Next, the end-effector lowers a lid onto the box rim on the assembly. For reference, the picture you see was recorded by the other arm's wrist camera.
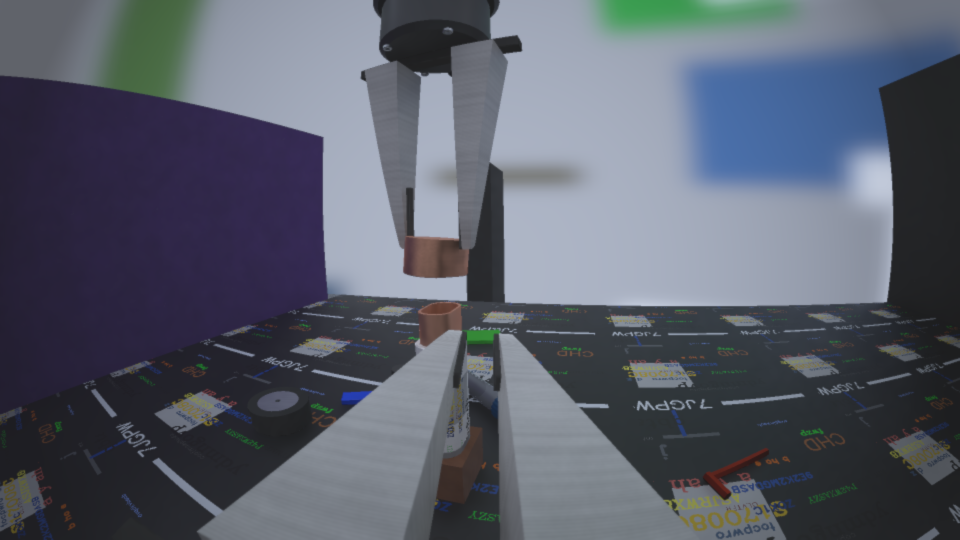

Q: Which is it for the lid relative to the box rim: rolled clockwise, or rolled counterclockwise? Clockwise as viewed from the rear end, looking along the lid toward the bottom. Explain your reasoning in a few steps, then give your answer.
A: Across its bottom, its midline runs from (408, 275) to (459, 272)
Matched to the box rim, that would run from (421, 277) to (447, 270)
So it's rolled about 26° clockwise
=> clockwise

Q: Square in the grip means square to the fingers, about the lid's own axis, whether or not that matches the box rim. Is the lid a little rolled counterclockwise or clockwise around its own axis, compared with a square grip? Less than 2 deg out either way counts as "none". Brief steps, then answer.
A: Across its bottom, its midline runs from (408, 275) to (459, 272)
Square in the fingers, that would run from (418, 277) to (450, 270)
So it's rolled about 21° clockwise
=> clockwise

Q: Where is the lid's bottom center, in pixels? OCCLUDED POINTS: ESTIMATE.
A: (435, 273)

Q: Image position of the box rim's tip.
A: (440, 308)

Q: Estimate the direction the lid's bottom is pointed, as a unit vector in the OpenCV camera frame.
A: [-0.08, 0.99, 0.12]

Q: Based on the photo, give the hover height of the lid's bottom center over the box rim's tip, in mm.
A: 18.0 mm

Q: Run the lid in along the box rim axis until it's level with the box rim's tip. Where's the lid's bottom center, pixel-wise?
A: (437, 307)
